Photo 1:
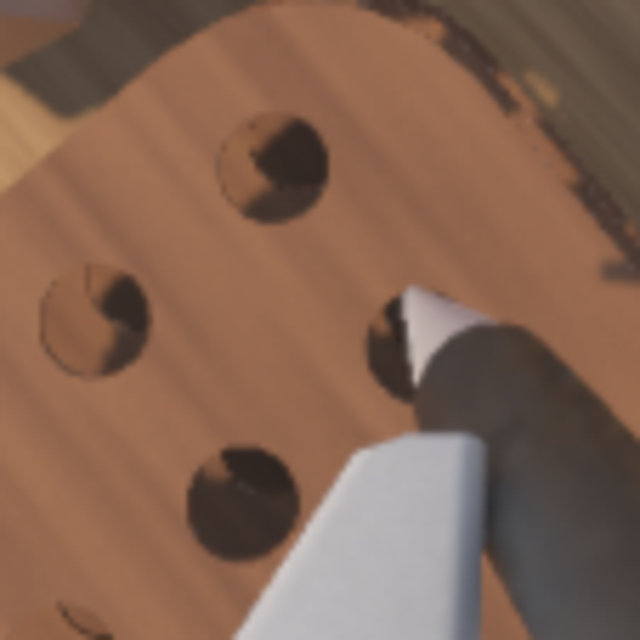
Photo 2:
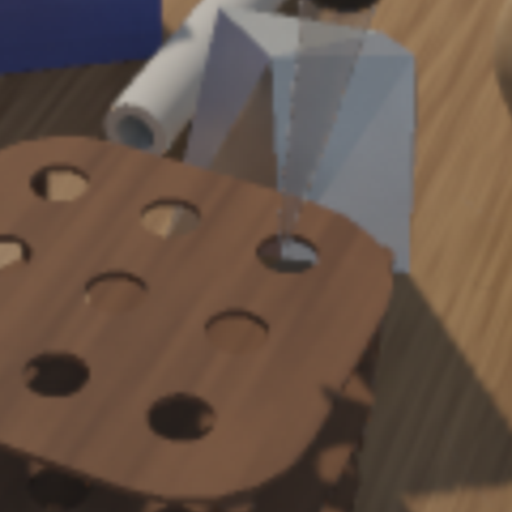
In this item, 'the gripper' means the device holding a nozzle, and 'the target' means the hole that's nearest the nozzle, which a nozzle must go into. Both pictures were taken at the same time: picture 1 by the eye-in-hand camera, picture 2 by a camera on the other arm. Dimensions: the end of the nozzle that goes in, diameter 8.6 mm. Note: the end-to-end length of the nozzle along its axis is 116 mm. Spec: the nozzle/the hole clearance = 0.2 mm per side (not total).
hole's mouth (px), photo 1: (421,347)
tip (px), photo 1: (415,298)
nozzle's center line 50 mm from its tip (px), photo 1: (512,429)
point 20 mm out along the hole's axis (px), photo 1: (410,397)
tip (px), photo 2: (283,241)
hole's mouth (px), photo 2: (236,331)
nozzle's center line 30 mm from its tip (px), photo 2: (323,67)
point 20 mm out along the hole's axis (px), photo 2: (245,216)
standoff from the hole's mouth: 14 mm
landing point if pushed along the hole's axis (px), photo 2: (275,319)
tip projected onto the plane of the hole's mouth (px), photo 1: (422,270)
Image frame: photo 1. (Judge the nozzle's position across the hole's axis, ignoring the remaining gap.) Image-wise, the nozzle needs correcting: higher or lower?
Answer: Lower
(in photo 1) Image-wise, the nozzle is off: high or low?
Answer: High
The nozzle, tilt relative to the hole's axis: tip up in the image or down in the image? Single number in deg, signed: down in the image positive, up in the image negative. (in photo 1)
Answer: 1
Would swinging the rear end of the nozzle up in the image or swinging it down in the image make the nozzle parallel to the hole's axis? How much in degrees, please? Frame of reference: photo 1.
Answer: down, 1 degree
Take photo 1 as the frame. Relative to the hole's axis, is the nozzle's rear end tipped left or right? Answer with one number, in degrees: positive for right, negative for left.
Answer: 9
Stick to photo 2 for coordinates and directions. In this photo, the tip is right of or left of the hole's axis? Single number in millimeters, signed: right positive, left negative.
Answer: 5
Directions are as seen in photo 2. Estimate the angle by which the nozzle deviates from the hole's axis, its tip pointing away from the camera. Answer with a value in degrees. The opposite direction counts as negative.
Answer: 7
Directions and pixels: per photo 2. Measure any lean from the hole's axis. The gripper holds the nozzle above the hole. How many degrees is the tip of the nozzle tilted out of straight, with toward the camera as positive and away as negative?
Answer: -7°
